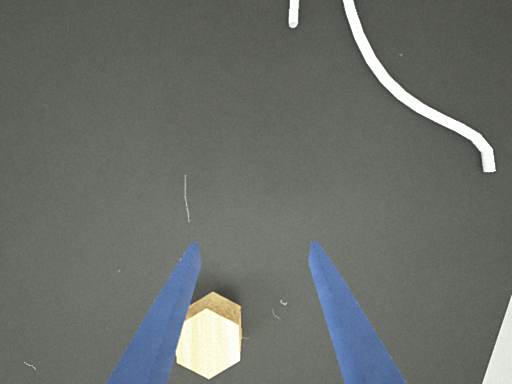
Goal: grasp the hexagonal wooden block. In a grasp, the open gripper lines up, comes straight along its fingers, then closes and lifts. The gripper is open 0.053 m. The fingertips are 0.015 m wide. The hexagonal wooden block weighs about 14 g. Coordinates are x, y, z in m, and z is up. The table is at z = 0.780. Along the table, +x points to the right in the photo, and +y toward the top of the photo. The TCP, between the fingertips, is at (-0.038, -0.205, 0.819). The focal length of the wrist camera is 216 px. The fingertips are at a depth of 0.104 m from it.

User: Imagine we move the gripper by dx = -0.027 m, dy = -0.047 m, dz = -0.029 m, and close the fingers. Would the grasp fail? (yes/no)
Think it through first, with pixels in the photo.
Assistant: Open fingertips: (169, 311) and (254, 310)
Their height above the table: 0.010 m
Way in: clear.
The fingers overlap it by 0.014 m from their tips.
Width at the pads: 0.035 m
Once gripped, the pads press on it head-on.
Weight: about 14 g
Center of mass: (211, 332)
The pads can hold that.
Answer: no

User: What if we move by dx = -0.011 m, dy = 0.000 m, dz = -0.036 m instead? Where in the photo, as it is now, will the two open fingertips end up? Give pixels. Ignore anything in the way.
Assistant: (196, 234) and (278, 233)
